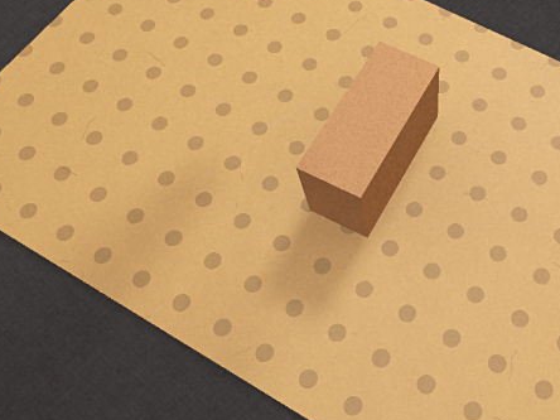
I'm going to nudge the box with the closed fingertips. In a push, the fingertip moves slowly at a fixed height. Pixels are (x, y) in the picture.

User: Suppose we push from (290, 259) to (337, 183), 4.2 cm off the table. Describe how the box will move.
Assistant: It slides along with almost no turn.
